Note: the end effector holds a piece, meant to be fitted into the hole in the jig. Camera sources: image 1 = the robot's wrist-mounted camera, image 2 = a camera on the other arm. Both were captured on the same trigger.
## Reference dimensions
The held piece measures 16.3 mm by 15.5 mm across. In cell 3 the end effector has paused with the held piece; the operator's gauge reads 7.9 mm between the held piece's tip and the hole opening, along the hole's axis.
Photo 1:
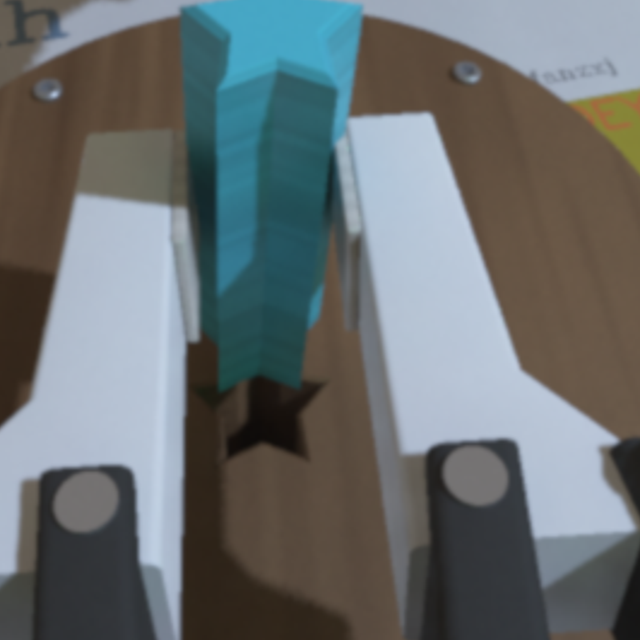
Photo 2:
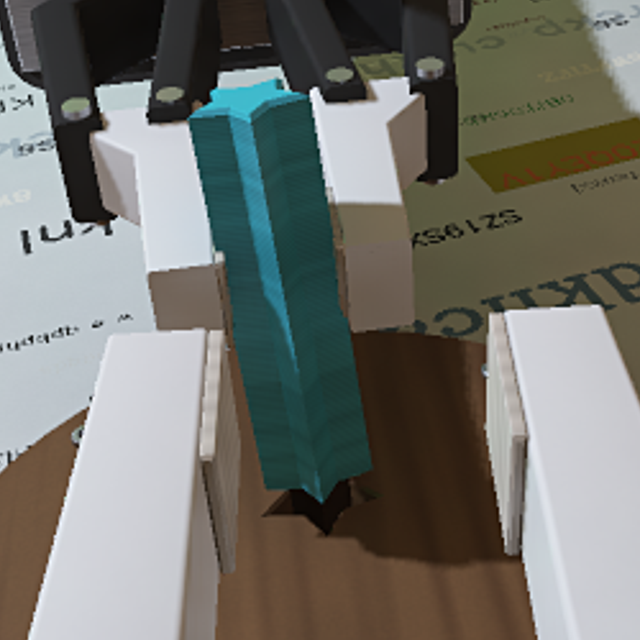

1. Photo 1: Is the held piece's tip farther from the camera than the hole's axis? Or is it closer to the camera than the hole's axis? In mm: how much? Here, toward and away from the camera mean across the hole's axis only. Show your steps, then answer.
Photo 1: tip at (257, 341), hole at (259, 404)
Photo 2: tip at (318, 473), hole at (320, 492)
Let g be the gap along the axis, d the offset away from photo 1's camera, and s the offset to the right in photo 1
s ≈ -0.1 mm
In photo 1 it looks 7.7 mm out along the axis: 0.48 g + 0.88 d = 7.7
In photo 2 it looks 2.8 mm out along the axis: 0.73 g - 0.68 d = 2.8
Solving: g = 7.9 mm, d = 4.4 mm
Answer: farther, 4.4 mm
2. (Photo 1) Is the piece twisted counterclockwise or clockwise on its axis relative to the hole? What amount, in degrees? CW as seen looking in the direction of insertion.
0°
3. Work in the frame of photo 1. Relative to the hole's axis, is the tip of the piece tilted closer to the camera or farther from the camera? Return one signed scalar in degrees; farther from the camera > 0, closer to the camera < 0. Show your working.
If it were straight, the piece would be seen about 32° from end-on
It's seen about 26° from end-on
Its tail end leans 32 - 26 = 6° closer to the camera, so its tip points farther from the camera
Answer: 6
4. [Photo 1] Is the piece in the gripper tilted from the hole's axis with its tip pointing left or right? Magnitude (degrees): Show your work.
Tip at (257, 341)
50 mm back along its center line: (269, 102)
If it were straight, that would be at (248, 60)
The difference has a component of 19.3 px right
At about 10.41 px/mm, that's 19.3 / 10.41 = 1.9 mm
Its tail end leans asin(1.9 / 50) = 2° that way, so its tip points left
Answer: left, 2°
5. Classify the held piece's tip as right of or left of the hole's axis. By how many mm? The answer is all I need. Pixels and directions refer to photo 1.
left, 0.1 mm
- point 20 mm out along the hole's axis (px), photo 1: (257, 317)
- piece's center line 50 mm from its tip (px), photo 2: (262, 174)
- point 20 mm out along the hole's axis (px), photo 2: (306, 393)
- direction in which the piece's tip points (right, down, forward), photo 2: [0.14, 0.90, 0.41]
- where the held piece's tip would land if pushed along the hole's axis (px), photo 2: (323, 511)
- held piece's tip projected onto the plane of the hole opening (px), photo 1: (258, 373)
